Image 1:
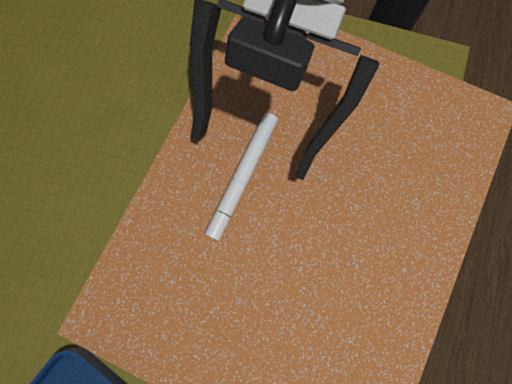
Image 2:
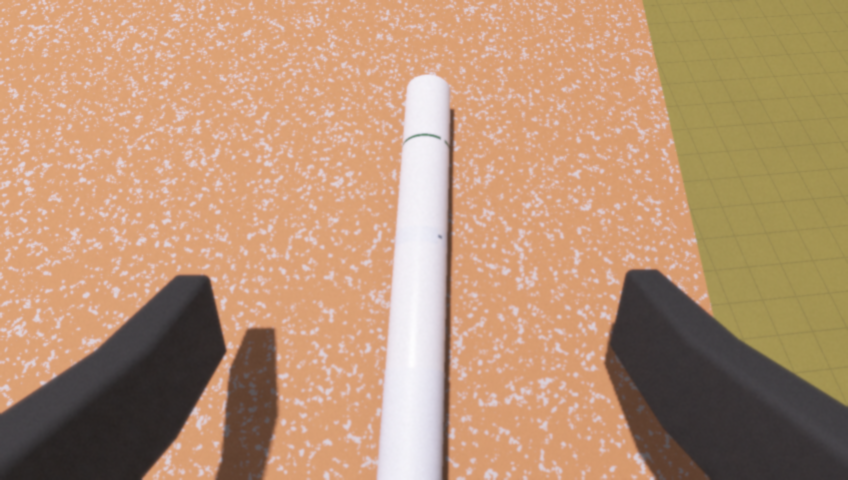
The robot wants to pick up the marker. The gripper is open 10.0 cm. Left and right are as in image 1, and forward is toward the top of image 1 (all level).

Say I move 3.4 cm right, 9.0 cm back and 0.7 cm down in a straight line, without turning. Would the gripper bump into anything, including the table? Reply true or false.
true
